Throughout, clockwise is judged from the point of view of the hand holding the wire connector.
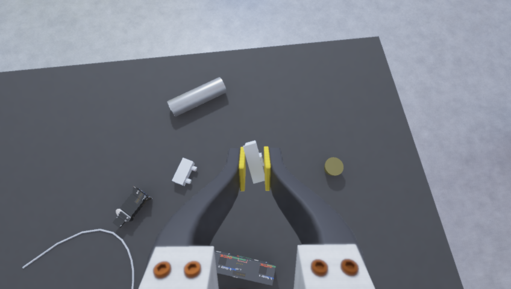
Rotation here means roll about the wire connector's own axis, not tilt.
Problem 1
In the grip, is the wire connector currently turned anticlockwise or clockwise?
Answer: anticlockwise
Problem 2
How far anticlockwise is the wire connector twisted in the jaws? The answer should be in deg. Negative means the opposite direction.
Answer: +15
